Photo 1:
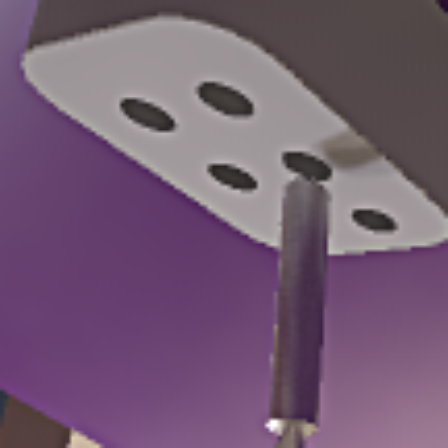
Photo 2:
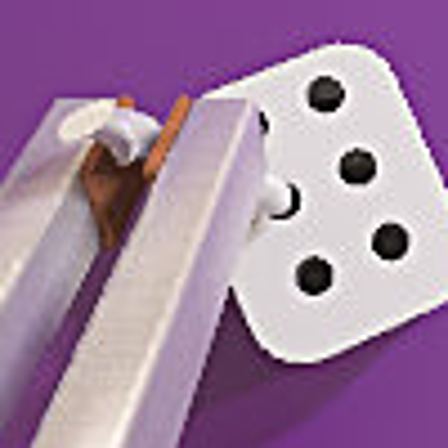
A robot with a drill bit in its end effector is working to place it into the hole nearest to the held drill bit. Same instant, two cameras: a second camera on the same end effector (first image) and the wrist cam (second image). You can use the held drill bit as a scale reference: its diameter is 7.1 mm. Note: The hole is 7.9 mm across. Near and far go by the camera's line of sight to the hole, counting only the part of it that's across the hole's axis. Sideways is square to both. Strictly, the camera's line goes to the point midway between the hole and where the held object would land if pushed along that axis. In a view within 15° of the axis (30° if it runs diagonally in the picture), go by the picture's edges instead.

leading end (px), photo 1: [307, 189]
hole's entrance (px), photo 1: [307, 166]
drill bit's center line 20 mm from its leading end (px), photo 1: [300, 306]
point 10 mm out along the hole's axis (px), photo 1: [293, 223]
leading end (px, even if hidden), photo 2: [275, 198]
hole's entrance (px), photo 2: [281, 200]
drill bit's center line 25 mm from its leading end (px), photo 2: [240, 184]
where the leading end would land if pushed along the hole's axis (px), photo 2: [276, 200]
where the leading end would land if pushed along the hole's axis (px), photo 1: [312, 167]
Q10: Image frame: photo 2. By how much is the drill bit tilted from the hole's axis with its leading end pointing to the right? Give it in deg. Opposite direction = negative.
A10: 9
